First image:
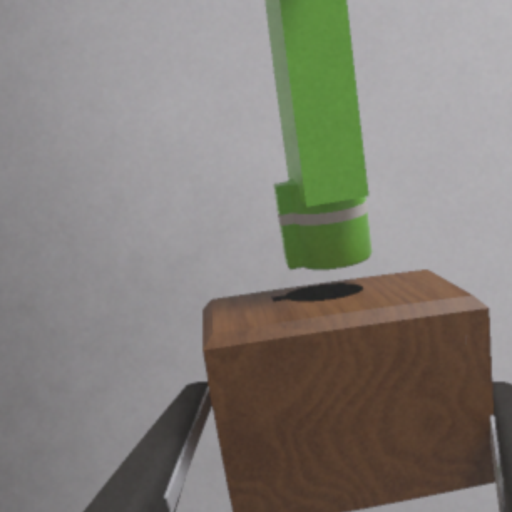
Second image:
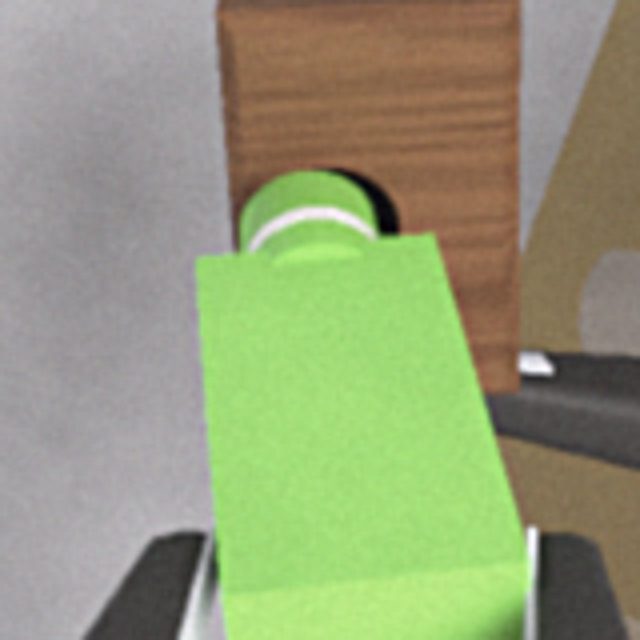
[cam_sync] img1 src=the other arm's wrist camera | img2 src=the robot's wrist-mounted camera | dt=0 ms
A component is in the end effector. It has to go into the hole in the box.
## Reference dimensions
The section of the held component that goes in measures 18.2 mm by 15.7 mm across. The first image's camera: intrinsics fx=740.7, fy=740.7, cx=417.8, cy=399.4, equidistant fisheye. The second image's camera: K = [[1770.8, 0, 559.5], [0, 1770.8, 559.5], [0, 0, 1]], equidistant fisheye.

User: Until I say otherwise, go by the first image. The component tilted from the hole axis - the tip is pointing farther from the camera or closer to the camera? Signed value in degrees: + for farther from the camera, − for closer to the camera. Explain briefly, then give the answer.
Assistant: If it were straight, the component would be seen about 80° from end-on
It's seen about 74° from end-on
Its rear end leans 80 - 74 = 6° closer to the camera, so its tip points farther from the camera
Final answer: +6

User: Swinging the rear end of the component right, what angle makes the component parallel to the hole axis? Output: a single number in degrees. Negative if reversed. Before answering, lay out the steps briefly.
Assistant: Tip at [335, 259]
50 mm back along its center line: [305, 20]
If it were straight, that would be at [314, 21]
The difference has a component of 9.4 px left
At about 5.05 px/mm, that's 9.4 / 5.05 = 1.9 mm
Its rear end leans asin(1.9 / 50) = 2° that way, so its tip points right
Final answer: +2

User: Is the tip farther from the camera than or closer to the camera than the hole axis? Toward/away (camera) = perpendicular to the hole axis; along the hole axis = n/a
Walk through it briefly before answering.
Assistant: The first image: tip at [335, 259], hole at [323, 292]
The second image: tip at [306, 228], hole at [331, 230]
Let g be the gap along the axis, d the offset away from the first image's camera, and s the offset to the right in the first image
s ≈ 3.1 mm
In the first image it looks 6.7 mm out along the axis: 0.98 g + 0.21 d = 6.7
In the second image it looks -2.9 mm across the axis (right is positive): -1.0 d + 0.08 s = -2.9
Solving: g = 6.2 mm, d = 3.1 mm
Final answer: farther
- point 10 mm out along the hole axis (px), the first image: [318, 244]
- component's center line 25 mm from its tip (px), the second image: [326, 343]
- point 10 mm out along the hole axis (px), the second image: [331, 269]
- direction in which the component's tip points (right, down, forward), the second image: [-0.20, -0.64, 0.75]
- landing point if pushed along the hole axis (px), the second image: [307, 205]
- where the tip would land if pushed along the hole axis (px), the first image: [338, 287]
